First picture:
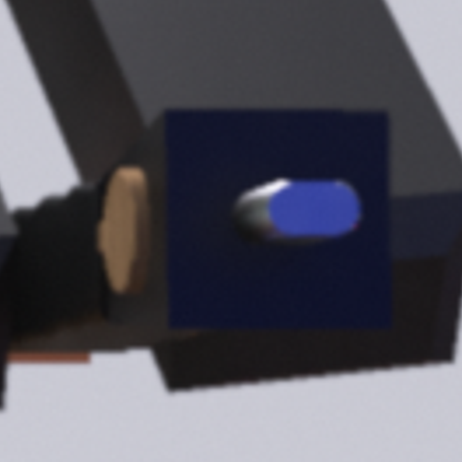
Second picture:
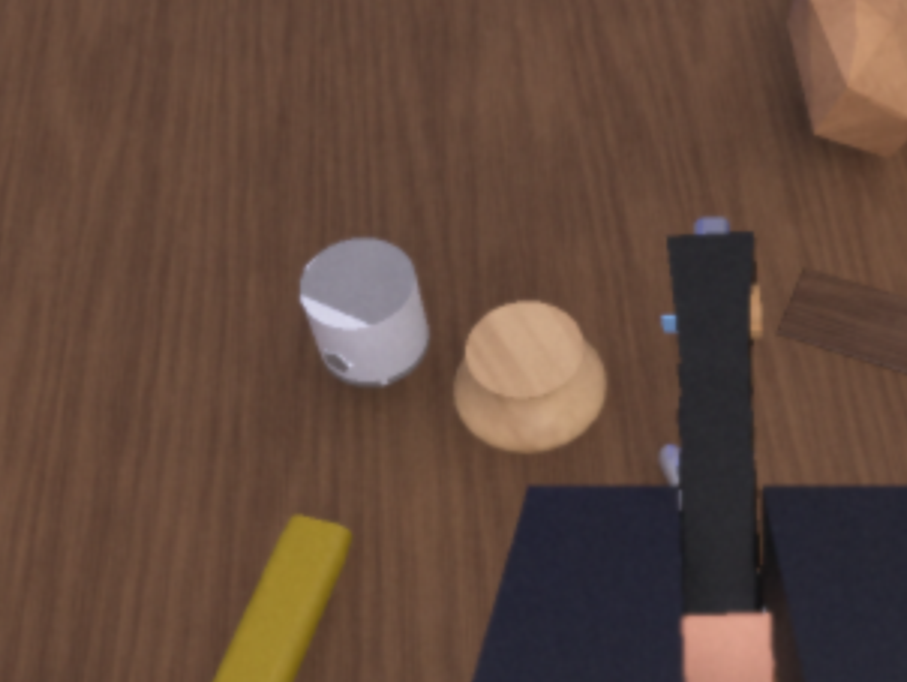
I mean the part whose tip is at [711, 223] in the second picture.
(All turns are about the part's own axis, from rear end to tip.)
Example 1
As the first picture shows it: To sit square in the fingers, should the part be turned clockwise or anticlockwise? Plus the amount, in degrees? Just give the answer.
anticlockwise, 5.6 degrees

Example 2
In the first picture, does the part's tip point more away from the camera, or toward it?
toward

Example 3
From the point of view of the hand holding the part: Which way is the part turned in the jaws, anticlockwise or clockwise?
anticlockwise
